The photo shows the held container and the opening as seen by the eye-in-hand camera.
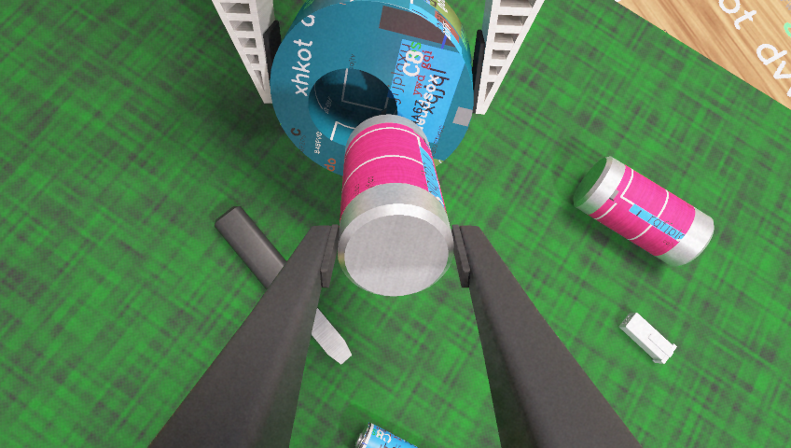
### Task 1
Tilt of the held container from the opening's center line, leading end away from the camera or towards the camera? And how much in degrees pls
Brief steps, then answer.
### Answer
If it were straight, the held container would be seen about 38° from end-on
It's seen about 26° from end-on
Its back end leans 38 - 26 = 12° towards the camera, so its leading end points away from the camera
So: 12° away
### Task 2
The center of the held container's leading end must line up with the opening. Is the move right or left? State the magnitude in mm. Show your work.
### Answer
Leading end at (387, 152), opening at (352, 110)
Gap along the axis ≈ 12.0 mm
Pushed straight in, it lands at (390, 134)
Its miss has a component of 41.5 px right
Scale that way ≈ 2.53 px/mm
Offset = 41.5 / 2.53 = 16.4 mm
So: 16.4 mm left
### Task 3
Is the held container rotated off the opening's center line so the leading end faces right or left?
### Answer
left
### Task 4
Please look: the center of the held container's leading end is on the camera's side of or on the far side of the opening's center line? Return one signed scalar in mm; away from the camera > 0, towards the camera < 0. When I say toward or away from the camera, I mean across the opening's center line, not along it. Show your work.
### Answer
Leading end at (387, 152), opening at (352, 110)
Gap along the axis ≈ 12.0 mm
Pushed straight in, it lands at (390, 134)
Its miss has a component of 15.0 px away from the camera
Scale that way ≈ 2.12 px/mm
Offset = 15.0 / 2.12 = 7.1 mm
So: 7.1
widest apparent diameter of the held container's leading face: 74 px
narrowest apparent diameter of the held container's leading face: 66 px
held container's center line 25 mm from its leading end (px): (390, 185)
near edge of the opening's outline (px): (359, 69)
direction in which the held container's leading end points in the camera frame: [-0.05, -0.57, 0.82]
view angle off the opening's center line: 34°
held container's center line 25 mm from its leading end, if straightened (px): (380, 195)
